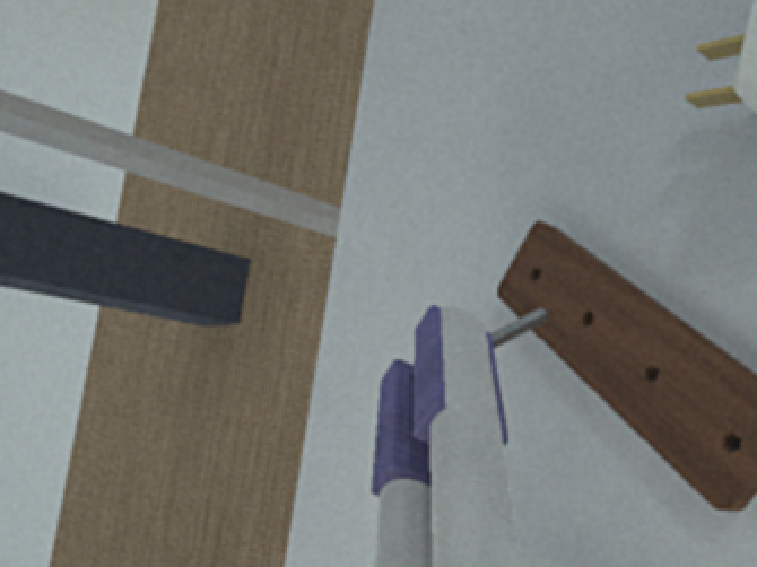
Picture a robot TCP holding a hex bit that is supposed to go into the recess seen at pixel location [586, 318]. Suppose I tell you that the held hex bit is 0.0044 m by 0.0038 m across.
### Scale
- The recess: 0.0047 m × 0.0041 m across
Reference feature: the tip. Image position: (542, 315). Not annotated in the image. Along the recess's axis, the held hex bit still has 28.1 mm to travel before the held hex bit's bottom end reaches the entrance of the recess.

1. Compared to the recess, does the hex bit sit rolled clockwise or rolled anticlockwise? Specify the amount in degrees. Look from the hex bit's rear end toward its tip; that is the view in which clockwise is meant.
Can't tell exactly from this view: somewhere between 26° clockwise and 22° anticlockwise. A closer look or another angle would help.
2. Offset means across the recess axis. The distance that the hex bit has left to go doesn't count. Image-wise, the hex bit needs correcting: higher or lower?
Higher
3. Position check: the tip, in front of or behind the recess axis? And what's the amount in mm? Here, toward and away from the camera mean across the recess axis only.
In front, 10.3 mm
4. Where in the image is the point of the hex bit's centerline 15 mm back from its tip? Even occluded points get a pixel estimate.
(502, 336)
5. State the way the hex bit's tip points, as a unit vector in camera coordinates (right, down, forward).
[0.74, -0.38, 0.56]
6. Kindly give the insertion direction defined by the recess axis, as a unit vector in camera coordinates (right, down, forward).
[0.78, 0.17, 0.60]
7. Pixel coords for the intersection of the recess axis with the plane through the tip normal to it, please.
(519, 297)
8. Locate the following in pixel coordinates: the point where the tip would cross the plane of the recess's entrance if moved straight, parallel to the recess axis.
(610, 335)
